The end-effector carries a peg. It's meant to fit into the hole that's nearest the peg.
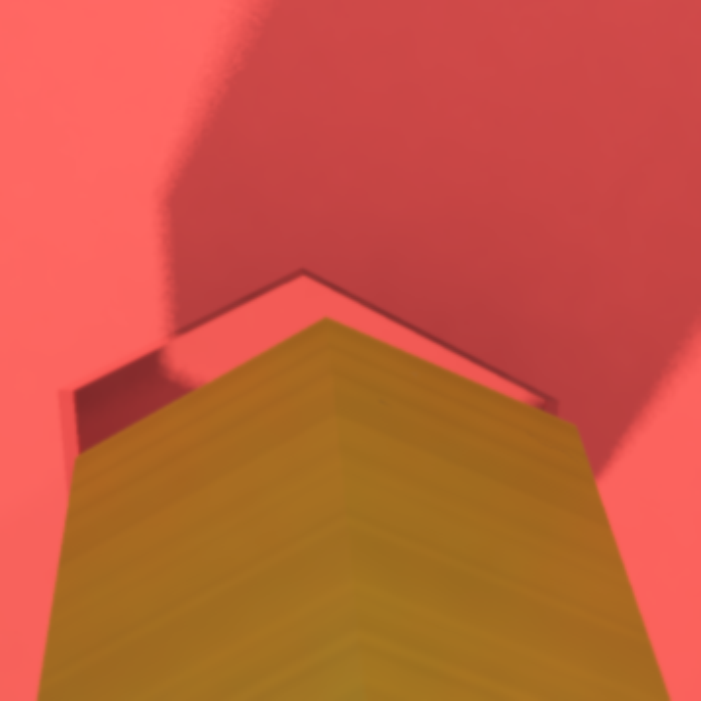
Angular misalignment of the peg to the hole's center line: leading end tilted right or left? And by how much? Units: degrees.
8 degrees left
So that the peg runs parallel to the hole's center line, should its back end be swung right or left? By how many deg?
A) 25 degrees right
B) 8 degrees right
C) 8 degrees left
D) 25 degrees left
C
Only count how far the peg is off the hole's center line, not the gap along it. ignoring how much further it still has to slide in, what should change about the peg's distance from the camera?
make it farther
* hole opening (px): [309, 514]
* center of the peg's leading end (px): [331, 557]
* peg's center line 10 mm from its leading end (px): [340, 663]
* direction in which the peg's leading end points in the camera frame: [-0.09, -0.35, 0.93]
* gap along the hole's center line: 12.0 mm
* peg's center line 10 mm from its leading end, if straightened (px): [320, 663]
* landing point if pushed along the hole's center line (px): [343, 453]
